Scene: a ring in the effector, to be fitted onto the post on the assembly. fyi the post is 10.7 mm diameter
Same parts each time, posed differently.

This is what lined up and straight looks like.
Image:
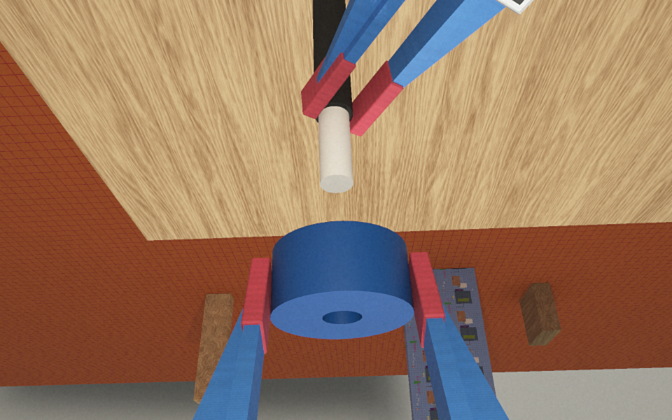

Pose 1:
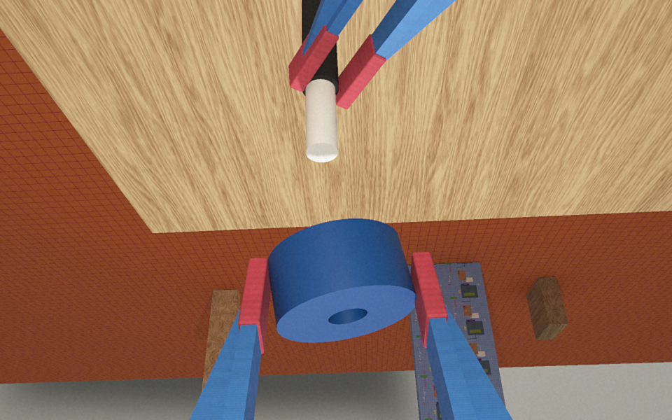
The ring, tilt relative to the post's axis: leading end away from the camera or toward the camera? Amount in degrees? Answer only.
1° away
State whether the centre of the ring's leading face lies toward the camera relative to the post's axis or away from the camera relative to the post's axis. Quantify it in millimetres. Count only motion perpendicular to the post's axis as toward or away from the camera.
0.3 mm toward
